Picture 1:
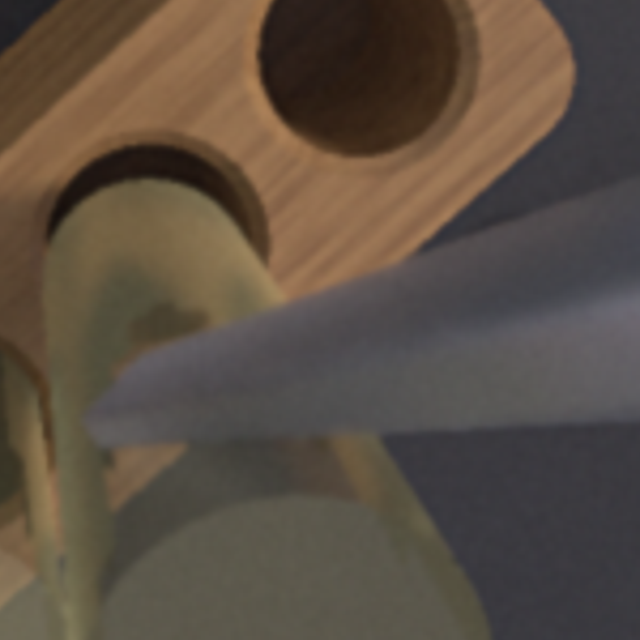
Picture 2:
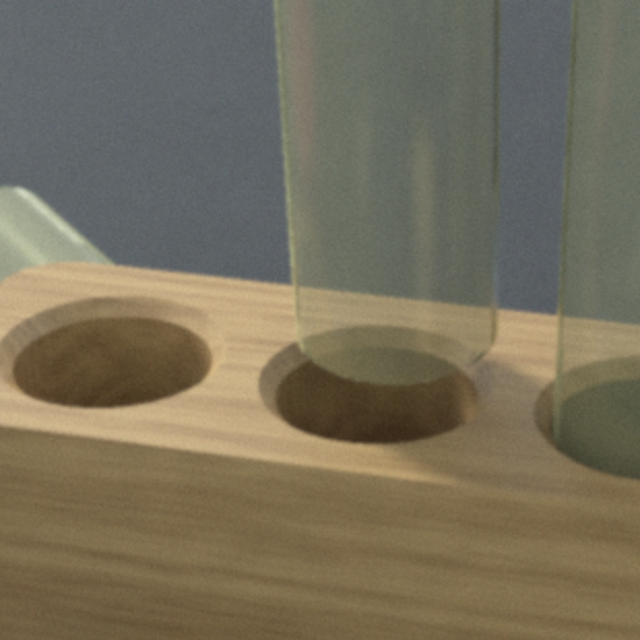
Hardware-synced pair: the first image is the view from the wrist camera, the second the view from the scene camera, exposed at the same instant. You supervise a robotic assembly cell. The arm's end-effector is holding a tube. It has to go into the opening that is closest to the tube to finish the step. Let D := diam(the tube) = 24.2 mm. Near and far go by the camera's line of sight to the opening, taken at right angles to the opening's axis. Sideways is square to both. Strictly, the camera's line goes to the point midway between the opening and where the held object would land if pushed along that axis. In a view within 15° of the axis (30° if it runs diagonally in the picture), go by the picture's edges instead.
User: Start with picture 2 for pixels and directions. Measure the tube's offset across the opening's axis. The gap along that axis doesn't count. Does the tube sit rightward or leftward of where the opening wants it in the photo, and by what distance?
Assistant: Rightward, 2.5 mm

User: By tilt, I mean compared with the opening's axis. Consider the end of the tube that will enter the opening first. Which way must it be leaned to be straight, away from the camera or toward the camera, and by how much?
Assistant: Toward the camera, 2.8°

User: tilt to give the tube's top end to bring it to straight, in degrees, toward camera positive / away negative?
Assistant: -2.8°
